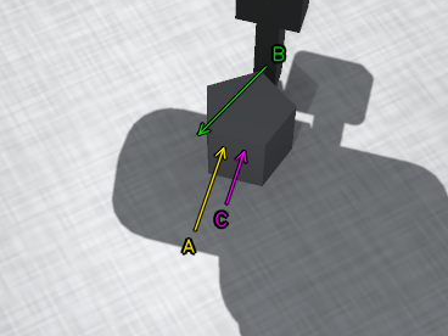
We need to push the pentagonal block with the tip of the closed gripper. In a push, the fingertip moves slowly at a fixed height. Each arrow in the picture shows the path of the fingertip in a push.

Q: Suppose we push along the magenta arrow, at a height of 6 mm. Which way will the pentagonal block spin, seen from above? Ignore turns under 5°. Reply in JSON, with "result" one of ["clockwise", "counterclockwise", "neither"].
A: {"result": "neither"}
